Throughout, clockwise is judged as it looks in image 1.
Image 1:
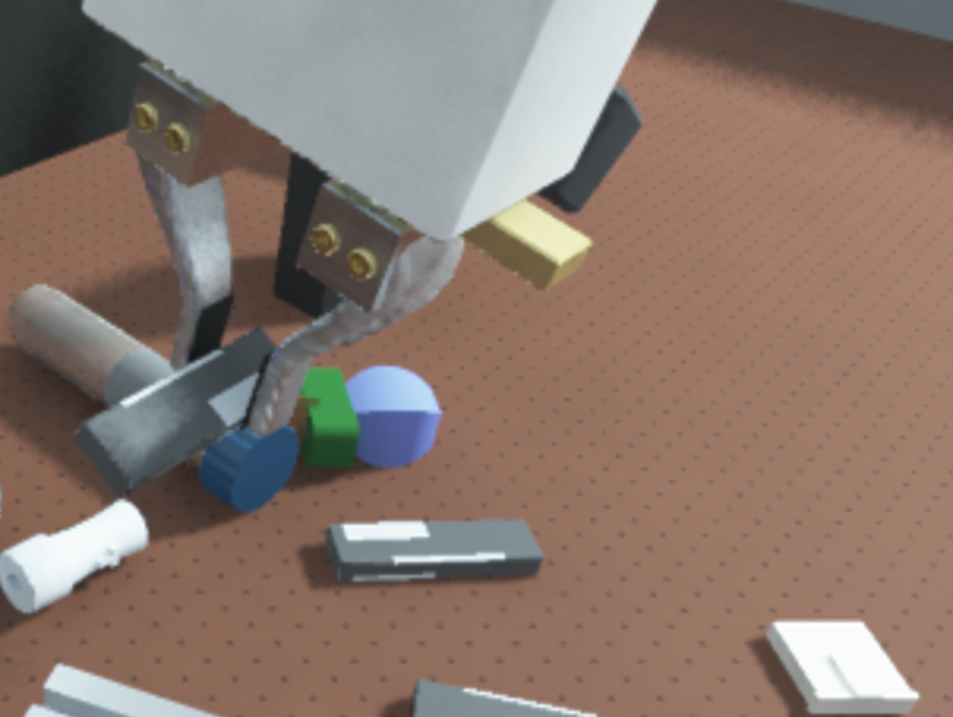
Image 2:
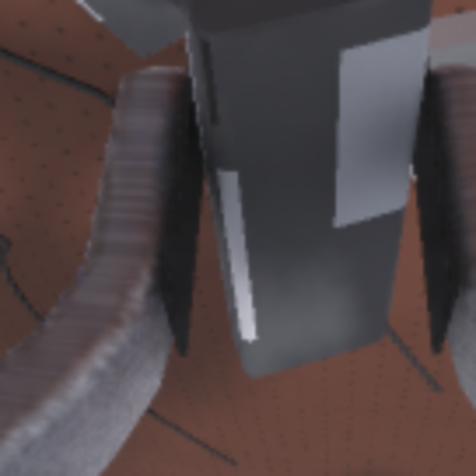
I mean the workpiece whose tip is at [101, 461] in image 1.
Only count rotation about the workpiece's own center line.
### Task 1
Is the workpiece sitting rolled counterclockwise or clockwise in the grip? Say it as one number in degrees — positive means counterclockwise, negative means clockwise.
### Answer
-18
